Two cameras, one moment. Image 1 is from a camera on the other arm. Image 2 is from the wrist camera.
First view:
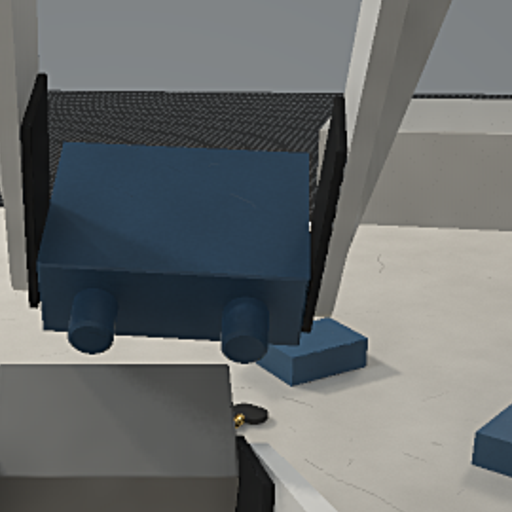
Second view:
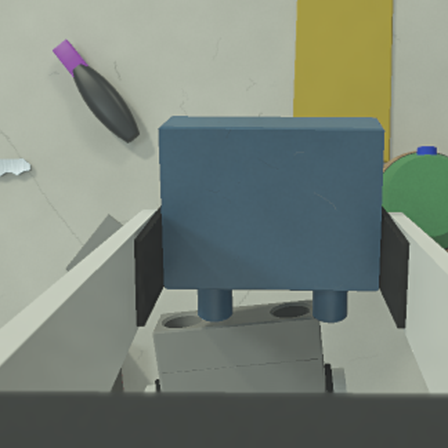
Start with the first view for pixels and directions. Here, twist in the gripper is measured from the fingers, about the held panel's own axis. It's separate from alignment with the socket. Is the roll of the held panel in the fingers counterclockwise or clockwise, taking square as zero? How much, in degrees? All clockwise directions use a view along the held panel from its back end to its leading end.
Clockwise, 2°

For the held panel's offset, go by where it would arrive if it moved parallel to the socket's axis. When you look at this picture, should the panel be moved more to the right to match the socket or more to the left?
left

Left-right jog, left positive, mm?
8.8 mm

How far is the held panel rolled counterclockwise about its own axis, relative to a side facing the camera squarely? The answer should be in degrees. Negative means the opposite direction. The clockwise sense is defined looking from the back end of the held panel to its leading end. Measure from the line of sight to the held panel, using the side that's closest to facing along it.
-3

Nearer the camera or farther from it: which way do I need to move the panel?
Farther from it.

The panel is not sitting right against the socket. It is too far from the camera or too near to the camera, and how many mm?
Too near to the camera, by 8.0 mm.

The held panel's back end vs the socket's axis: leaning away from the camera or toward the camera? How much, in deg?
Toward, 2°

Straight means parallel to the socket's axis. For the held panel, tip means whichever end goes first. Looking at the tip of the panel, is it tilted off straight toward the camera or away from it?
Away
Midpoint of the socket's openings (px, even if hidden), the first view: [113, 389]
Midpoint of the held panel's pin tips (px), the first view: [166, 345]
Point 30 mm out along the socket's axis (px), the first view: [113, 272]
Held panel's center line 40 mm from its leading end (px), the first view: [182, 190]
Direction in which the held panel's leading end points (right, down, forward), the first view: [-0.10, 0.78, -0.61]
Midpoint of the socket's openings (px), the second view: [237, 315]
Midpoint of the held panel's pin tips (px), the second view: [272, 316]
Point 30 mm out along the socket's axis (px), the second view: [221, 187]
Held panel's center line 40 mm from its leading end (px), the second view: [272, 134]
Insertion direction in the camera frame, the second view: [0.10, 0.97, 0.23]
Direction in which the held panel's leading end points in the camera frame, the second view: [-0.01, 0.96, 0.27]
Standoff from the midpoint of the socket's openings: 0.0018 m
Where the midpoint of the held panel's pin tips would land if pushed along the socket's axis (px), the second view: [273, 324]
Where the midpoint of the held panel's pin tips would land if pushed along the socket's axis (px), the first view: [167, 352]
